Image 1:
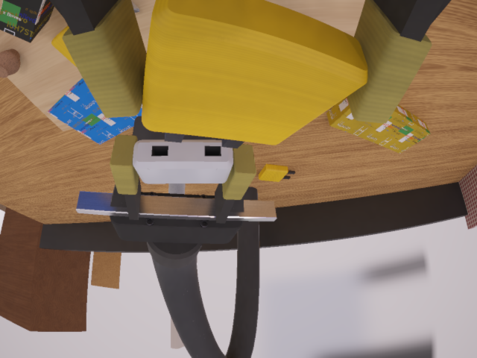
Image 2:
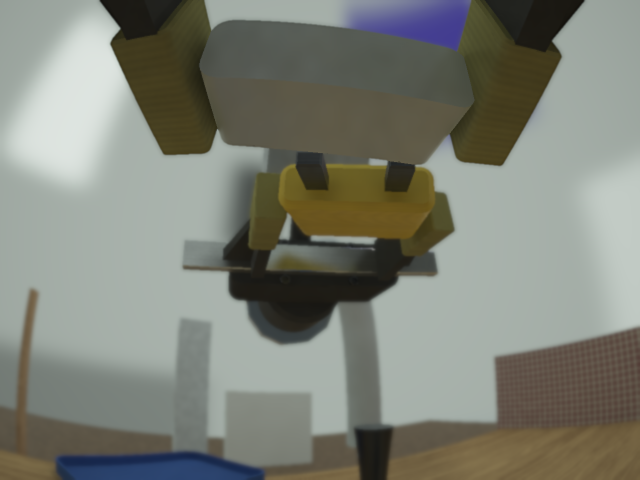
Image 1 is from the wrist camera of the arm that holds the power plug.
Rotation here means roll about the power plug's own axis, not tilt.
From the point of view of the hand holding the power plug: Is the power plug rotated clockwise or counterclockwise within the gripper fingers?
Counterclockwise

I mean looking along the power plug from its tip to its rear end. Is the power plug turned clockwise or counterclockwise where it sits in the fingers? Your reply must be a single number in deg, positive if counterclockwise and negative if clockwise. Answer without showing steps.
-3
